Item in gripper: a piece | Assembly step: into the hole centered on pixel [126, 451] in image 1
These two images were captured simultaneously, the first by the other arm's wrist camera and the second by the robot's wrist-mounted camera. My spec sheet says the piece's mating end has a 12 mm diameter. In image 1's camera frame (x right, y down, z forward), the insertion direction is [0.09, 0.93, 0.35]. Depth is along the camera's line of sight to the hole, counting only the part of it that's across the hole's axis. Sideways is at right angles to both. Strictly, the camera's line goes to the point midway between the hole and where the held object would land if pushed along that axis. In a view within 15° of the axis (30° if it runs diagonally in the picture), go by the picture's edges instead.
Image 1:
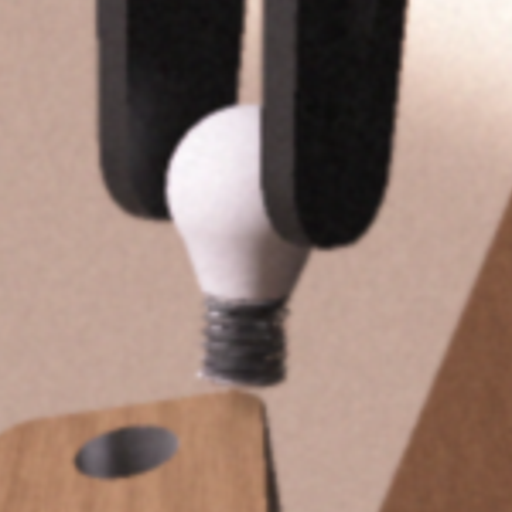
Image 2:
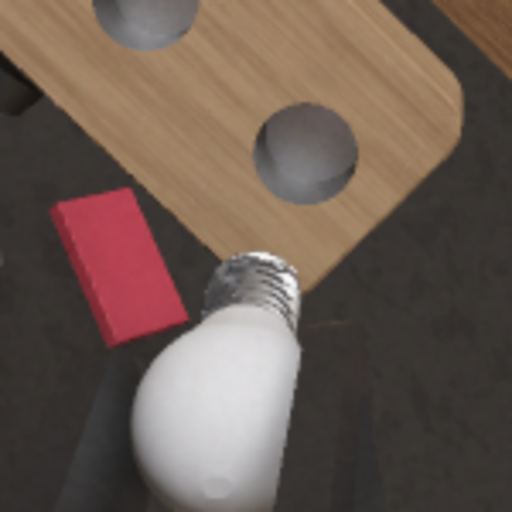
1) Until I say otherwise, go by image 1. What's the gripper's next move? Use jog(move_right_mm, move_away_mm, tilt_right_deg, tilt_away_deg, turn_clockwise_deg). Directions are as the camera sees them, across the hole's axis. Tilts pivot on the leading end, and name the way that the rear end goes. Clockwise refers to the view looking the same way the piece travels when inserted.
jog(-16.3, -5.8, -12, -11, 0)
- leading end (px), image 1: [243, 377]
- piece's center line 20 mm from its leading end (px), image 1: [250, 230]
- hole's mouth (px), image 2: [305, 154]
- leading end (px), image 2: [255, 288]
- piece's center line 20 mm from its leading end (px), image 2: [236, 389]
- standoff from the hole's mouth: 4.3 mm
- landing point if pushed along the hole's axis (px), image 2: [260, 277]
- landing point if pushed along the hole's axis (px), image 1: [247, 406]
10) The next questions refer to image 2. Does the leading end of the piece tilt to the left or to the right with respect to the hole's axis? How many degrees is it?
7 degrees left
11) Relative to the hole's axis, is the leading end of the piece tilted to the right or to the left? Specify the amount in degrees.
7 degrees left
